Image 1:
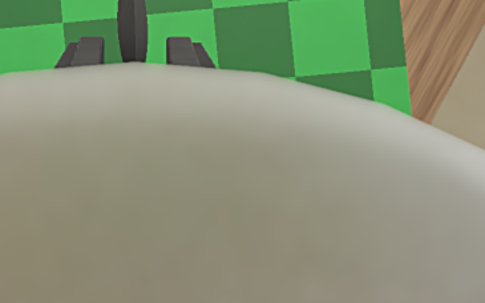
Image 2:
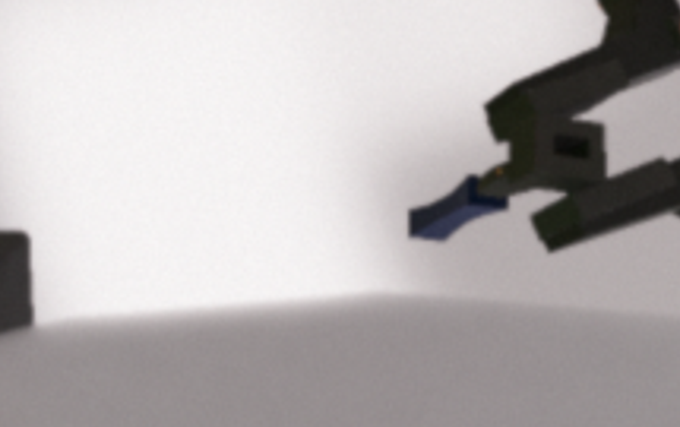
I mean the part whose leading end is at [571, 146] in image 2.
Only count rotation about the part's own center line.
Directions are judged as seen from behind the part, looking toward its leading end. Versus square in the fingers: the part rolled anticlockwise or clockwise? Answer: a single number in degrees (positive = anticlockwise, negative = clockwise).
+26
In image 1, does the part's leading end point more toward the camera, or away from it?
Away
